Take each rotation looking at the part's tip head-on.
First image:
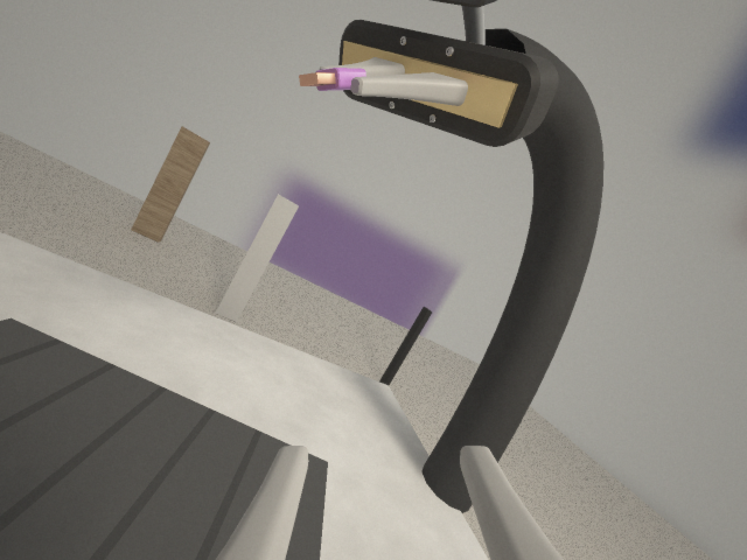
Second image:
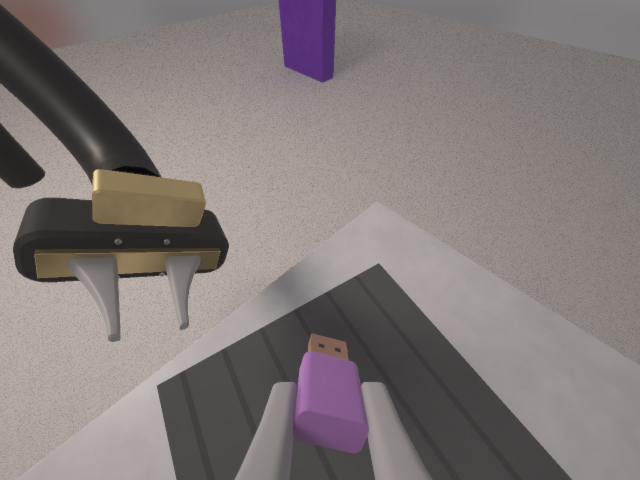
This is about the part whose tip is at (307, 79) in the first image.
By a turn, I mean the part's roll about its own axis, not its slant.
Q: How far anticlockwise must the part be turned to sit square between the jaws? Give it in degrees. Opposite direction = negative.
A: -16

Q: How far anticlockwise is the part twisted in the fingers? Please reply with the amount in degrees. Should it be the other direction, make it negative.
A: 16
